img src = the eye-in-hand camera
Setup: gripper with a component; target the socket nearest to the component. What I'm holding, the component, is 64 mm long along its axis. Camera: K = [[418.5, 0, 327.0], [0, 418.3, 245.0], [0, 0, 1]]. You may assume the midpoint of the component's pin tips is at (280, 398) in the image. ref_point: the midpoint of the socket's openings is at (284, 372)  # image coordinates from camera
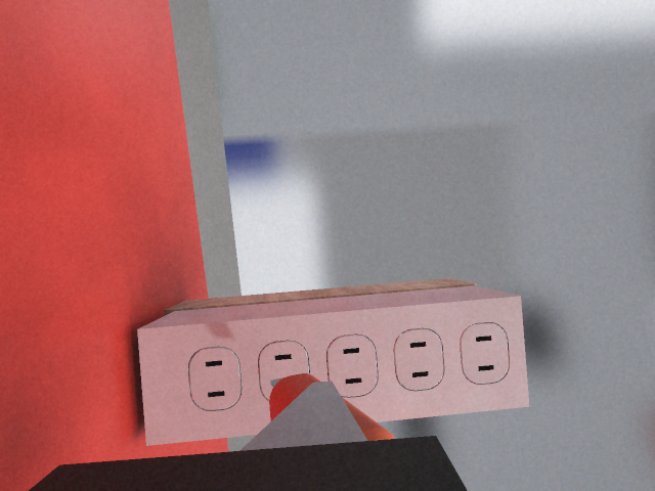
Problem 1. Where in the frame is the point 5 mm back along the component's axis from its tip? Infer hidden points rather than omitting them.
(284, 403)
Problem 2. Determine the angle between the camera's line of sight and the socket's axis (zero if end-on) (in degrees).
16.7 deg
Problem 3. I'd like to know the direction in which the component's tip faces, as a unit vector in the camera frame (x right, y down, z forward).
[-0.39, 0.02, 0.92]
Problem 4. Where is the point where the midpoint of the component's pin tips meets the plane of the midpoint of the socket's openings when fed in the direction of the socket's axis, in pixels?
(284, 372)
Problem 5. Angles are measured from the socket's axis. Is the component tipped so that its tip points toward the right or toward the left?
Its tip points toward the left.
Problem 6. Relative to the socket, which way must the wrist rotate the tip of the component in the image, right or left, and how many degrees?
Right, 19.3 degrees
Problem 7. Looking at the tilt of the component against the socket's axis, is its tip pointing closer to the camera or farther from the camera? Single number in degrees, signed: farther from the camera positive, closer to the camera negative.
+4.3
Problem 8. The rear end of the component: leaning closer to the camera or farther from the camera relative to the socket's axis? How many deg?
closer, 4.3 deg
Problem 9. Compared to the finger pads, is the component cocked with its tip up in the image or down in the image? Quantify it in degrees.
up, 0.5 deg
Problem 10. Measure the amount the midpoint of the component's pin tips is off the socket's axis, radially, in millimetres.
0 mm
